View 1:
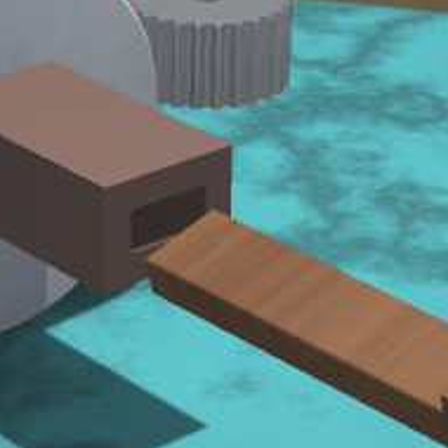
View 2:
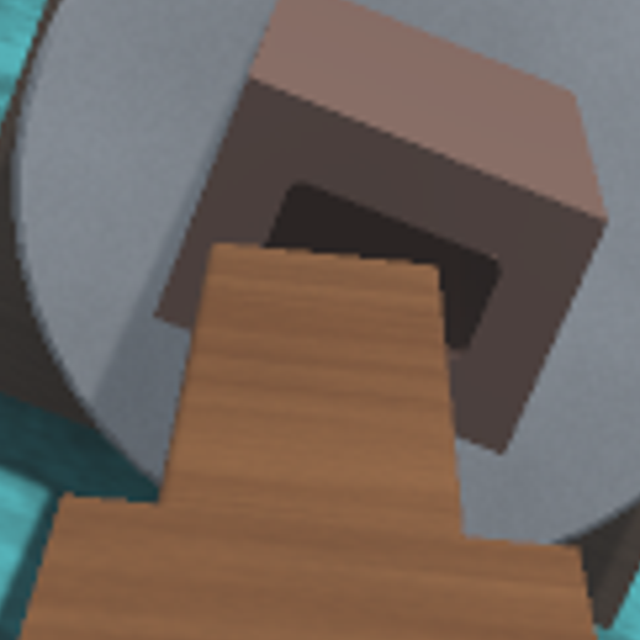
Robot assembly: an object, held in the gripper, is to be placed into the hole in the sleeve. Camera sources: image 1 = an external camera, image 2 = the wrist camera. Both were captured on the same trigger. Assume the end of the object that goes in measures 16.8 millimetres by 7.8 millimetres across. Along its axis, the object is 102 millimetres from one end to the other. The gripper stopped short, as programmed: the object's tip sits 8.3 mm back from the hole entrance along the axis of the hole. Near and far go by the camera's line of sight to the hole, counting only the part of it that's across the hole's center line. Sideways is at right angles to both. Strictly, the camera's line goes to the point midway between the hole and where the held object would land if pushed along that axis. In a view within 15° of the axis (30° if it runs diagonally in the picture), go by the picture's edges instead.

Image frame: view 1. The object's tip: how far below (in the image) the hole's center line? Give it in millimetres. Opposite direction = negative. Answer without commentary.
3.8
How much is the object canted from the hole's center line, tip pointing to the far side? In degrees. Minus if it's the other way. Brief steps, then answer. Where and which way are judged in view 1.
If it were straight, the object would be seen about 47° from end-on
It's seen about 50° from end-on
Its back end leans 50 - 47 = 3° to the far side, so its tip points to the near side
=> -3
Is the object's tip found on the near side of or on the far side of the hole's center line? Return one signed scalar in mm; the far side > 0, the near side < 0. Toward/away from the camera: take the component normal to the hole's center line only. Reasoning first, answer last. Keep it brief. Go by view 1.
View 1: tip at (184, 251), hole at (169, 218)
View 2: tip at (319, 305), hole at (378, 269)
Let g be the gap along the axis, d the offset away from view 1's camera, and s the offset downward in view 1
s ≈ 3.8 mm
In view 1 it looks 4.9 mm out along the axis: 0.73 g + 0.68 d = 4.9
In view 2 it looks -4.1 mm across the axis (right is positive): 0.6 d - 0.8 s = -4.1
Solving: g = 8.4 mm, d = -1.8 mm
=> -1.8
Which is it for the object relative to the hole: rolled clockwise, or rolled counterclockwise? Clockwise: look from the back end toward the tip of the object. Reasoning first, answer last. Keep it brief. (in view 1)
Across its tip, its midline runs from (149, 277) to (218, 225)
Matched to the hole, that would run from (148, 266) to (219, 237)
So it's rolled about 16° counterclockwise
=> counterclockwise
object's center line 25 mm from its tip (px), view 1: (286, 303)
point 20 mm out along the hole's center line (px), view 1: (245, 257)
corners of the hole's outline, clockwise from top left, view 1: (131, 210), (207, 183), (206, 226), (130, 254)
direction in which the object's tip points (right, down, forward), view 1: [-0.72, -0.25, 0.65]
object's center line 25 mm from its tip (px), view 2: (312, 420)
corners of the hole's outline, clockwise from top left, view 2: (292, 177), (505, 262), (462, 360), (252, 276)
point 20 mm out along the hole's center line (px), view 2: (371, 343)
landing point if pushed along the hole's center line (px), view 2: (324, 276)
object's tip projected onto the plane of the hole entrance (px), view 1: (153, 235)
